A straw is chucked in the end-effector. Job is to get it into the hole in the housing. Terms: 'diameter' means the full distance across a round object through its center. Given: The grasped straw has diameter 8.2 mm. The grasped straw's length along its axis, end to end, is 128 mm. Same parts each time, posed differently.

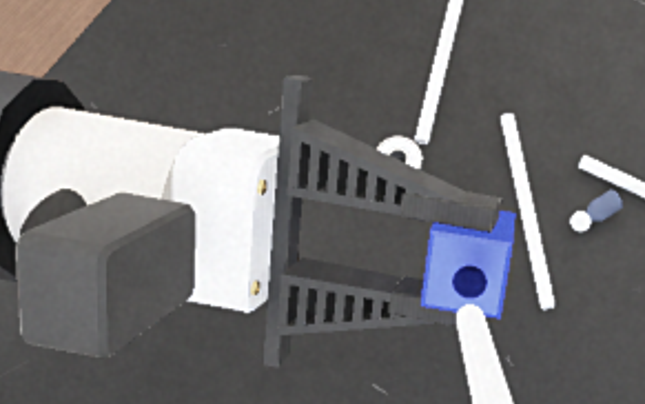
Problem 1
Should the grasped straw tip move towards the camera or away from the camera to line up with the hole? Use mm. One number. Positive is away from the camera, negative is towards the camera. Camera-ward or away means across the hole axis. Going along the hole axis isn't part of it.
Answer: -3.4
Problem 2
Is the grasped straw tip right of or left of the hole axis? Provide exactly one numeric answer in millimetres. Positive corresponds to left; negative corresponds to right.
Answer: -2.4
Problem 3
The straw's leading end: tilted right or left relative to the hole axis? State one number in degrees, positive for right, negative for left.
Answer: -6
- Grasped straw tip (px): [470, 318]
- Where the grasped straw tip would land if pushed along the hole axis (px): [475, 293]
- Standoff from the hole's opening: 23.5 mm

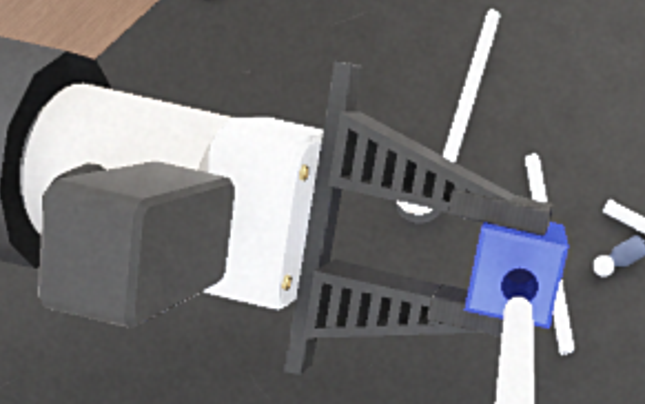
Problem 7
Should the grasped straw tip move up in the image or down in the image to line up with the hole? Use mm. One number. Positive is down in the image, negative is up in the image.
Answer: -6.9
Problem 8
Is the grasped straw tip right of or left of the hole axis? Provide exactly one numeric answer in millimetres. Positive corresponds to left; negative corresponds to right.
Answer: 0.4
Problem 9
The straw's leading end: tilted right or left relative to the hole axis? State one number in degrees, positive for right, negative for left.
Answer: 0
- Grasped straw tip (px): [518, 311]
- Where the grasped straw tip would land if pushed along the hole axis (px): [518, 308]
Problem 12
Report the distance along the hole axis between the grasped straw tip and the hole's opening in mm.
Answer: Hard to tell from nearly end-on: roughly 0 to 19 mm. A side view would help.

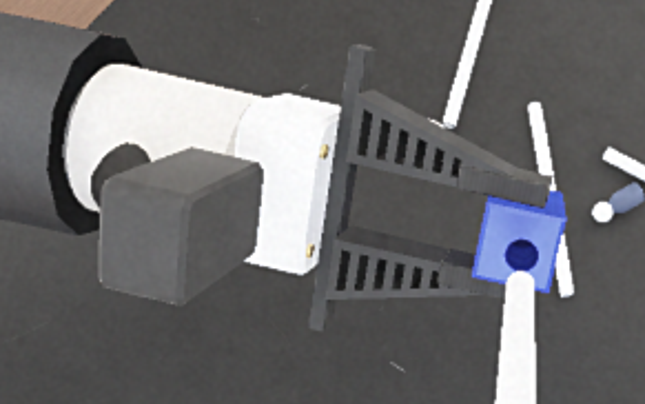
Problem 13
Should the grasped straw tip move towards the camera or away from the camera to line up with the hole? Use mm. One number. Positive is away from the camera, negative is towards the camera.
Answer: 0.0
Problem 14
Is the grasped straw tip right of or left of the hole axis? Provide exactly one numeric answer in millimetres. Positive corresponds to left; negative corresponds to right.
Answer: 0.0
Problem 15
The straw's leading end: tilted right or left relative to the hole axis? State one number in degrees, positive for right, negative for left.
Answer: 0
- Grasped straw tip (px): [520, 285]
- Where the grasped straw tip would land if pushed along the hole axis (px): [521, 255]
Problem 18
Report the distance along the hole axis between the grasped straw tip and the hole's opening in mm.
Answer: Hard to tell at this size: roughly 19 to 49 mm. A closer look would help.

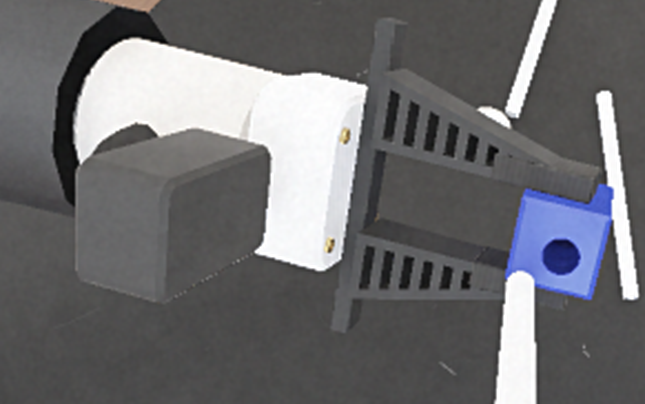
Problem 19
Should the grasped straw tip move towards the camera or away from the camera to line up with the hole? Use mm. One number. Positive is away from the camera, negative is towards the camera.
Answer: -11.8
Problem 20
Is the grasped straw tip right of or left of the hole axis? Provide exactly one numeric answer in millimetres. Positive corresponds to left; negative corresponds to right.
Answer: 8.9
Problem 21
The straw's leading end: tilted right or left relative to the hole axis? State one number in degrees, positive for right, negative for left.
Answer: -5
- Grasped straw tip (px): [520, 285]
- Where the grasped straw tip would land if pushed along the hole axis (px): [520, 284]
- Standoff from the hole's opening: 0.6 mm
